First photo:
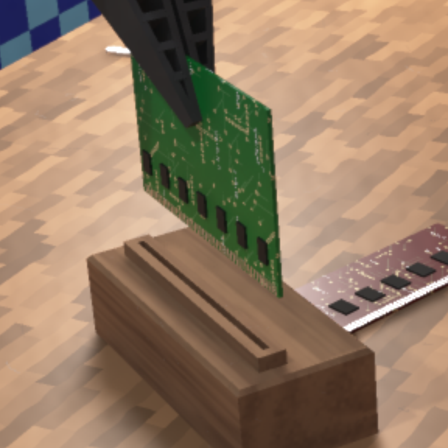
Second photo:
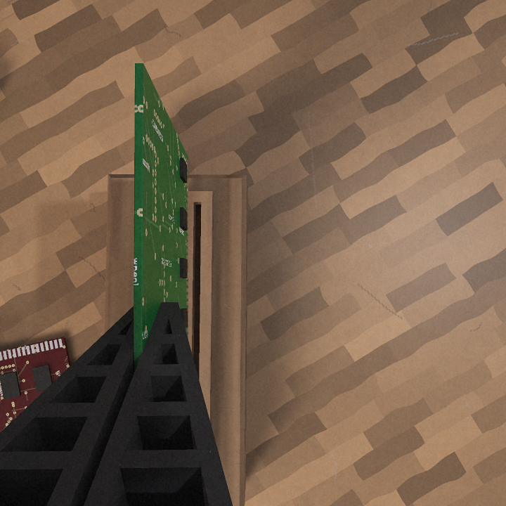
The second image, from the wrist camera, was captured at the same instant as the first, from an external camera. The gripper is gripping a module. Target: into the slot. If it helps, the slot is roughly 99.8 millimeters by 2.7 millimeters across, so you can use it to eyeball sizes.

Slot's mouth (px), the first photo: [199, 291]
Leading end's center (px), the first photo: [209, 241]
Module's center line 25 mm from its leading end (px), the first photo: [203, 174]
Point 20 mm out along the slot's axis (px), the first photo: [194, 241]
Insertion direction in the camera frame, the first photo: [0.07, 0.89, 0.45]
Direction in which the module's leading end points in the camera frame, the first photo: [0.06, 0.88, 0.47]
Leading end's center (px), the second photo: [185, 314]
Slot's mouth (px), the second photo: [195, 342]
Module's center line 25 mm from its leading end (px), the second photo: [173, 317]
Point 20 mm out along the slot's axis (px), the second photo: [188, 349]
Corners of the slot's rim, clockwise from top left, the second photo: [193, 206], [201, 206], [197, 482], [190, 482]
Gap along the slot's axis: 2.44 cm
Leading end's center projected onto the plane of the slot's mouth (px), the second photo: [195, 310]
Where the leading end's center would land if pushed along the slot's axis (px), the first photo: [215, 303]
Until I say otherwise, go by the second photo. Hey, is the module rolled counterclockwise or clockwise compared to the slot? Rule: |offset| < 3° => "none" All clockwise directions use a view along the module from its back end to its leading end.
none
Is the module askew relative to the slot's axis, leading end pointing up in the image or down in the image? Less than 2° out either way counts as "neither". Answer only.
neither
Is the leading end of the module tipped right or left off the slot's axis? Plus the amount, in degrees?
0°
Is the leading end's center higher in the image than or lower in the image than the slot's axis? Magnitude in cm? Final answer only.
1.14 cm higher
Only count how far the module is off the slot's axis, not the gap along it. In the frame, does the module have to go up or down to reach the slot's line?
It has to go down in the frame.
